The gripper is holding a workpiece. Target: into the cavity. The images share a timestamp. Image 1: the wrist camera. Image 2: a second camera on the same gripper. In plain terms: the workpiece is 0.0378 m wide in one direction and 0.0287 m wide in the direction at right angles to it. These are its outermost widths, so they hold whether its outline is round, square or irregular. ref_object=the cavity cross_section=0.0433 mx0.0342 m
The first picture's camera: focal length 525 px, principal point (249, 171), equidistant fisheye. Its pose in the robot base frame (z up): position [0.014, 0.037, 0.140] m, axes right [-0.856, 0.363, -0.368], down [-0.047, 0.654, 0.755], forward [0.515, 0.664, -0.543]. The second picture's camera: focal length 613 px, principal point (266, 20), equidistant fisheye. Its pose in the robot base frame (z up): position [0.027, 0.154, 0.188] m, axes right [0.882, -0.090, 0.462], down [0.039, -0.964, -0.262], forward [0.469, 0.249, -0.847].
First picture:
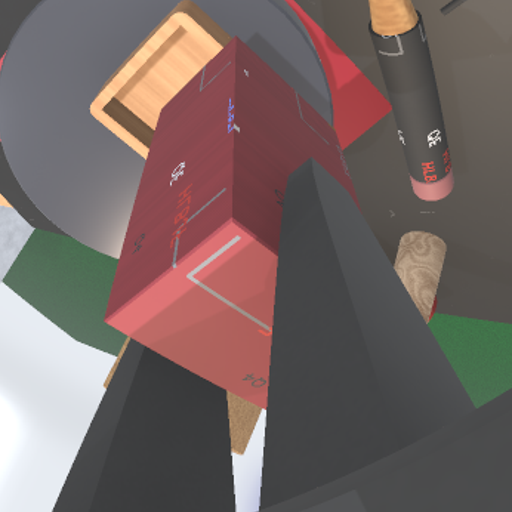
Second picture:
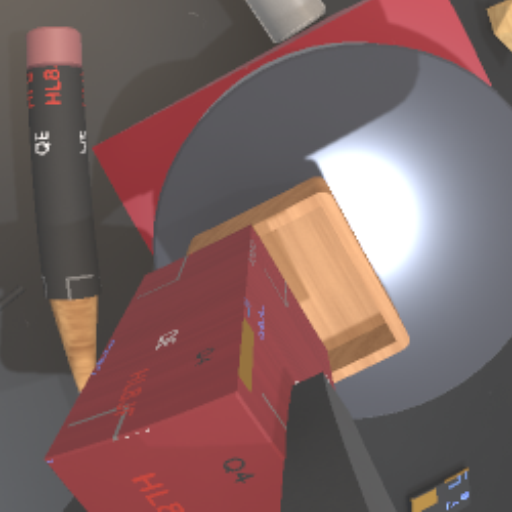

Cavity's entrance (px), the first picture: (196, 118)
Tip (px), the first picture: (249, 118)
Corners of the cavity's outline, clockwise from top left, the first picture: (180, 25), (292, 129), (210, 199), (101, 109)
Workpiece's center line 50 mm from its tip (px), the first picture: (253, 239)
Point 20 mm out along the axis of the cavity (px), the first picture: (189, 153)
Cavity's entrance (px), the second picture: (299, 307)
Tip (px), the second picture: (237, 314)
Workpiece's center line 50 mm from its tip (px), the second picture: (223, 433)
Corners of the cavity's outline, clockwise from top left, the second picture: (196, 267), (321, 205), (396, 341), (278, 395)
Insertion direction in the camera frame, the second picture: [0.00, 0.02, 1.00]
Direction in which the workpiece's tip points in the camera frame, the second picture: [0.00, 0.05, 1.00]
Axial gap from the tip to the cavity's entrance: 6.5 mm
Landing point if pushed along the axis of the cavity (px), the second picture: (238, 303)
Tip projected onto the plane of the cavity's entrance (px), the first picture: (249, 108)

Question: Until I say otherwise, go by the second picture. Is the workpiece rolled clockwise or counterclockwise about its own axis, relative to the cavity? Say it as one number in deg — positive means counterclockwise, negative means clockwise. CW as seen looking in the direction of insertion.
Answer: 0

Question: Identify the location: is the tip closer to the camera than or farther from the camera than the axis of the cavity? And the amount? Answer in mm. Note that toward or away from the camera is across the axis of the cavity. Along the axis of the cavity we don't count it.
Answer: Closer, 1.5 mm

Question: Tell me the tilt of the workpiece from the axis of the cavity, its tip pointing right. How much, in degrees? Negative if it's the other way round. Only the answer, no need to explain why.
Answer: 0

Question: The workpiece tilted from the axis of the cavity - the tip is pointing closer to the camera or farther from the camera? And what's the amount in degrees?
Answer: Farther, 2 degrees

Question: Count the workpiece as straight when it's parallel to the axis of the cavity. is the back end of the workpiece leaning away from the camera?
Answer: no

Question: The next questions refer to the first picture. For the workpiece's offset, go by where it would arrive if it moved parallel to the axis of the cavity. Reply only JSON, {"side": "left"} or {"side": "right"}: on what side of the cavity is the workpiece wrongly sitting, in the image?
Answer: {"side": "right"}

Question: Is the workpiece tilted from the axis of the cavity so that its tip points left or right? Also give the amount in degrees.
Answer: Left, 1 degree
